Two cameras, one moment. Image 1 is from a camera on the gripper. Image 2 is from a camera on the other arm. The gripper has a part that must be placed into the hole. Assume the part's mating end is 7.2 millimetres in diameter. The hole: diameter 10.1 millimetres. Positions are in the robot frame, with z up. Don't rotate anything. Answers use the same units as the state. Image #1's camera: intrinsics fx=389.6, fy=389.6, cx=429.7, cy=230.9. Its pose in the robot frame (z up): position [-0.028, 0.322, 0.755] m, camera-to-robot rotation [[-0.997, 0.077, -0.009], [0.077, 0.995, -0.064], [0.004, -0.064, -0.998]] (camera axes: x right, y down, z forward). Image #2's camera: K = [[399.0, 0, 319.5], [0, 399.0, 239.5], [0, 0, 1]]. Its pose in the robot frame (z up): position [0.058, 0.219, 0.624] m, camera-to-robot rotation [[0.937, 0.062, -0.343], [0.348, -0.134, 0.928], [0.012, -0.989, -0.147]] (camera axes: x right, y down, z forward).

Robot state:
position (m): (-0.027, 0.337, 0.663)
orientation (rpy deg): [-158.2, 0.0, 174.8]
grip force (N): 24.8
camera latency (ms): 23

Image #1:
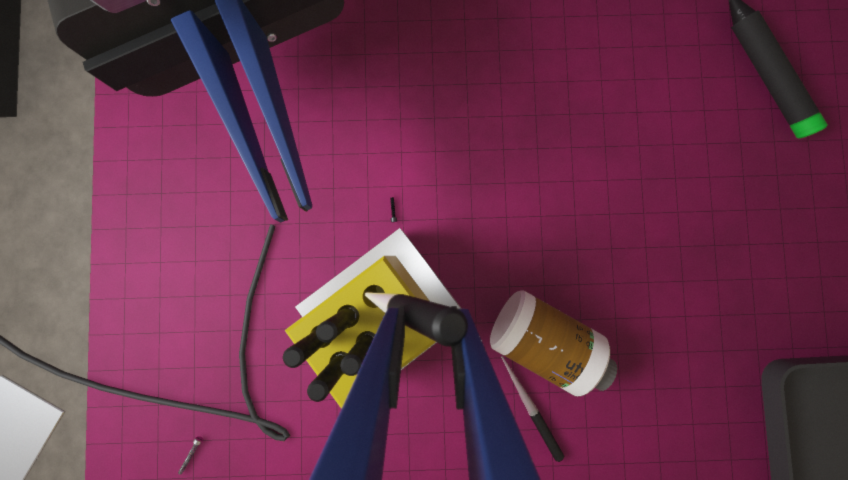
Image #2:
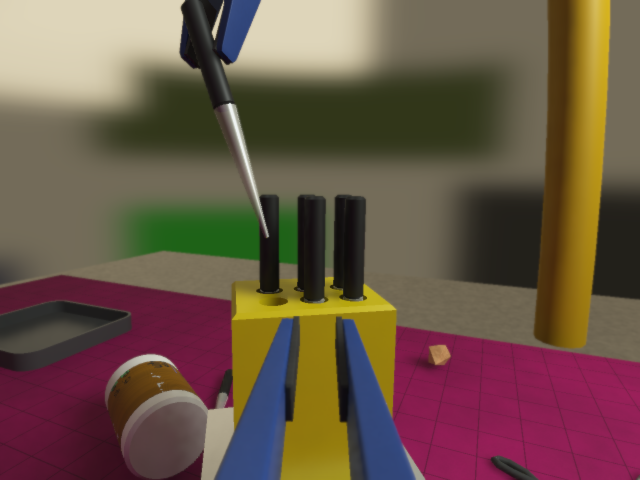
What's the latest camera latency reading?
23 ms
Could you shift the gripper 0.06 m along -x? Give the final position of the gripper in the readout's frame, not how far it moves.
(-0.087, 0.337, 0.663)
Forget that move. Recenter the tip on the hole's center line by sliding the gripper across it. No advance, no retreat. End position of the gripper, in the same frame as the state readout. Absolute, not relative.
(-0.026, 0.340, 0.663)
